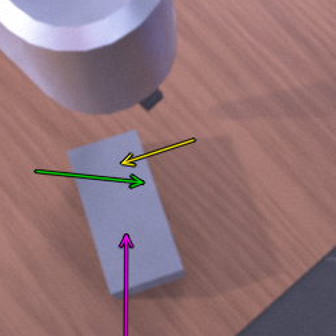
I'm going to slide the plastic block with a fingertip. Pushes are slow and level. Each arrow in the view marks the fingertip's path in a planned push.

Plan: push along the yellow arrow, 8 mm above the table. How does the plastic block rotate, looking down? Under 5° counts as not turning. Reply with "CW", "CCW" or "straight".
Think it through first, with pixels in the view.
The push goes from (193, 140) to (122, 163).
In the view, it goes mostly left.
The center of mass is at (126, 214).
The push's line passes above the center of mass.
Pushing left, above the center of mass, turns it counterclockwise.
Answer: CCW
